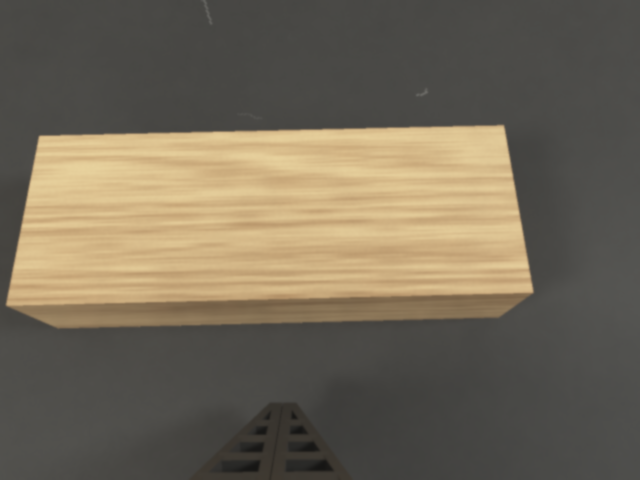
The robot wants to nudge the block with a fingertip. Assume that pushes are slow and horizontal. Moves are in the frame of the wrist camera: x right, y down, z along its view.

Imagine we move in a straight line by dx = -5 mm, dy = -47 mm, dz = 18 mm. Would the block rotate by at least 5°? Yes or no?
No

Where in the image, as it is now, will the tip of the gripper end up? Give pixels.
[271, 234]

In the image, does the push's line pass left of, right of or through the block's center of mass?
Through it

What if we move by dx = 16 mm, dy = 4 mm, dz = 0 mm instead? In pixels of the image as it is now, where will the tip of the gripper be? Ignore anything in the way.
[344, 430]

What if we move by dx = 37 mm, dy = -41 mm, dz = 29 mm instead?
[408, 253]

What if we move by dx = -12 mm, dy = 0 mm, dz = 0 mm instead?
[236, 416]
